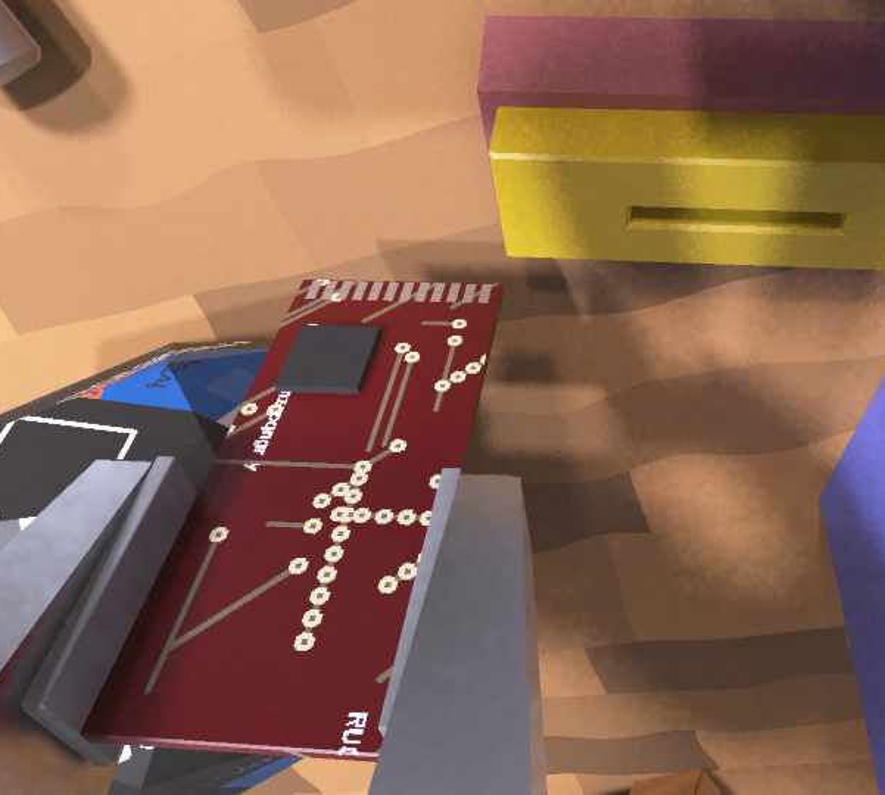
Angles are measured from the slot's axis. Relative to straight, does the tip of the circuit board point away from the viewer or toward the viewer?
away
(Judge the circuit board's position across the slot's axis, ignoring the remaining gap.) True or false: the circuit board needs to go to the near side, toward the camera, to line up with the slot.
True
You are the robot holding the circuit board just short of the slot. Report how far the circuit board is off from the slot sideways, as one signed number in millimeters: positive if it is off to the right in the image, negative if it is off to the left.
-41.4 mm
